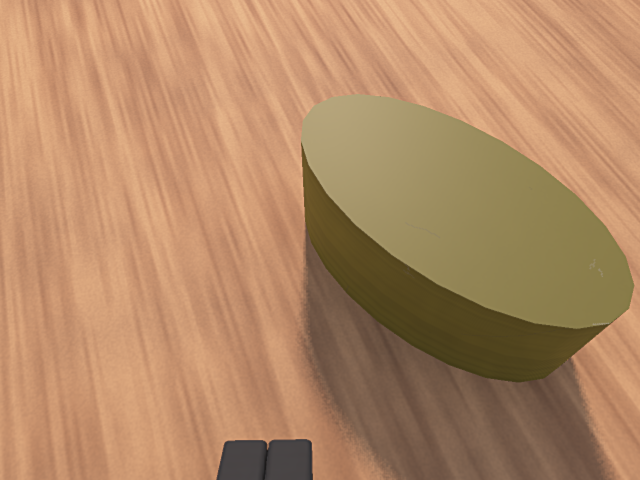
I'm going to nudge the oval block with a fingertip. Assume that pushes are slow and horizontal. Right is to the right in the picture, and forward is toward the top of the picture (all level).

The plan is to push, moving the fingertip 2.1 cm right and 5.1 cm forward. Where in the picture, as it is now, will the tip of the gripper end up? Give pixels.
(365, 241)

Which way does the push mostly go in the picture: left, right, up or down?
up

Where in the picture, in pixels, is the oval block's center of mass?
(436, 235)

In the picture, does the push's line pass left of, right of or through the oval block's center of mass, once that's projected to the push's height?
Left of it

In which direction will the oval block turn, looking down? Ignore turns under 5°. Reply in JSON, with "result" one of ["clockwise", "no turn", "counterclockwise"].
{"result": "clockwise"}

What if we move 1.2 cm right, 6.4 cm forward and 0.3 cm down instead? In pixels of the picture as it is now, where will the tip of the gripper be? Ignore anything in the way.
(328, 206)

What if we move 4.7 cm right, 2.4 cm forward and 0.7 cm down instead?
(481, 356)

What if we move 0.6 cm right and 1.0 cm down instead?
(301, 470)

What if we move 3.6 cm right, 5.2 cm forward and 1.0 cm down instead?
(420, 258)
